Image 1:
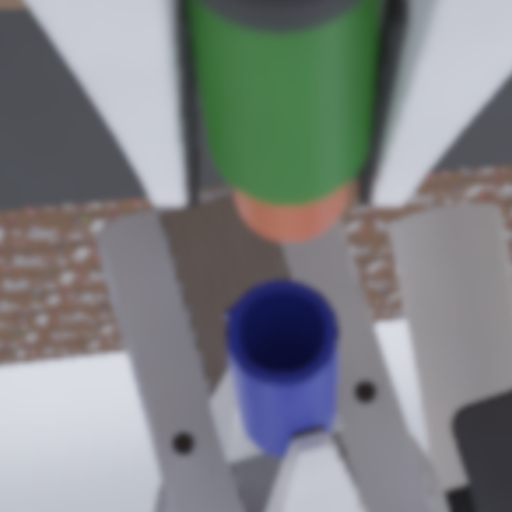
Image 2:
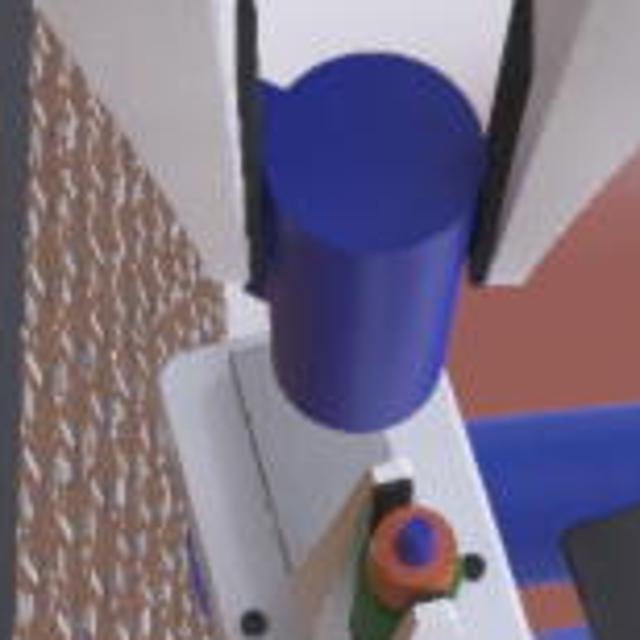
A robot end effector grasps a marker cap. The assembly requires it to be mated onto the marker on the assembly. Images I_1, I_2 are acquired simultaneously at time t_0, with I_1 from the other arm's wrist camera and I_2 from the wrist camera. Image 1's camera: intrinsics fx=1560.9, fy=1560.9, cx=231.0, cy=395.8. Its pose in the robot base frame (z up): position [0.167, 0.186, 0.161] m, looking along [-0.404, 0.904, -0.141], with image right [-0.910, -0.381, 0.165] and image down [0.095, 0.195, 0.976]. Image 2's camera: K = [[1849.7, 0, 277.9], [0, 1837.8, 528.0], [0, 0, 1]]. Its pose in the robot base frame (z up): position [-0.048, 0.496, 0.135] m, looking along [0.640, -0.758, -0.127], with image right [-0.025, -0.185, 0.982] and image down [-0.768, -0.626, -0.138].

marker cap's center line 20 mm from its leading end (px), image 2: [364, 263]
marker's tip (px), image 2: [419, 529]

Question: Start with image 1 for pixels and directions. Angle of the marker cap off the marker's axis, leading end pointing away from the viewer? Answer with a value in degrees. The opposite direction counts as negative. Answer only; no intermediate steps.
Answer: 0.0
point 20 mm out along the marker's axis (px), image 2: [429, 481]
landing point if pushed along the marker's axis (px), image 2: [343, 530]
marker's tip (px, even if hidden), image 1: [292, 222]
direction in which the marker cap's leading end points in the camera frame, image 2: [0.01, 0.27, 0.96]

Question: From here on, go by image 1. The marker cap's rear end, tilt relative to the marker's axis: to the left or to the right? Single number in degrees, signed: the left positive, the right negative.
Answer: 0.0

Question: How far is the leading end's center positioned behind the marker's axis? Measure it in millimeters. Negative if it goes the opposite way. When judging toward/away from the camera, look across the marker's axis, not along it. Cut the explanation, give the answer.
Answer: 9.1
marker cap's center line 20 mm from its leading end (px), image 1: [285, 374]
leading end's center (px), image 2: [357, 352]
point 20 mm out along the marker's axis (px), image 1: [295, 291]

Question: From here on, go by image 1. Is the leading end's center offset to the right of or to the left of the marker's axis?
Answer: left

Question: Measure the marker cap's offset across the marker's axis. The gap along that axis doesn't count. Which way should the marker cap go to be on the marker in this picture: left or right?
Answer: right
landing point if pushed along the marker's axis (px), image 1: [269, 139]
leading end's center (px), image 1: [282, 332]
